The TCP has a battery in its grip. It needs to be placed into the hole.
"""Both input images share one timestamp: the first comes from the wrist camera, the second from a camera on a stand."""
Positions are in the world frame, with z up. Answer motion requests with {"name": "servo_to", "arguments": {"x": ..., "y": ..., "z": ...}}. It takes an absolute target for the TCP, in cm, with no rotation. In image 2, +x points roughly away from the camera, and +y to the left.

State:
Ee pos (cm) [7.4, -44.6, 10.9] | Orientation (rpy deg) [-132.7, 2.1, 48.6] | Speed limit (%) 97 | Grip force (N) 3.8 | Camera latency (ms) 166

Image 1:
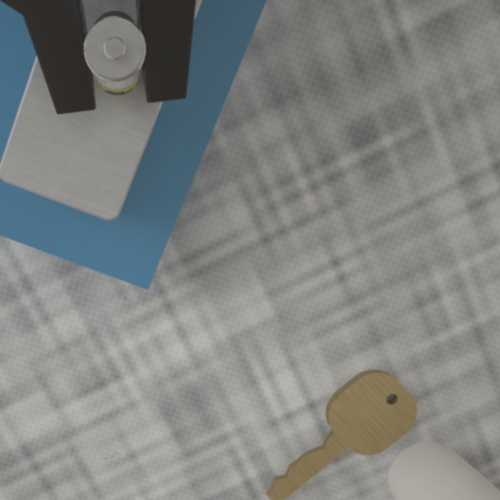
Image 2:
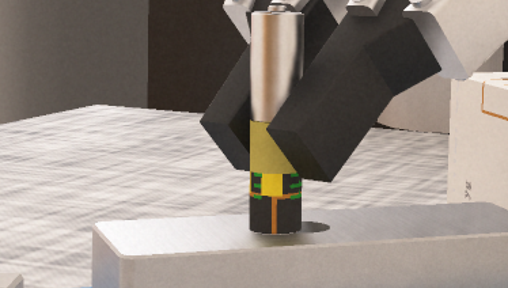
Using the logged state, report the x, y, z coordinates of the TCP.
[7.4, -44.6, 10.9]
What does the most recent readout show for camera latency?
166 ms
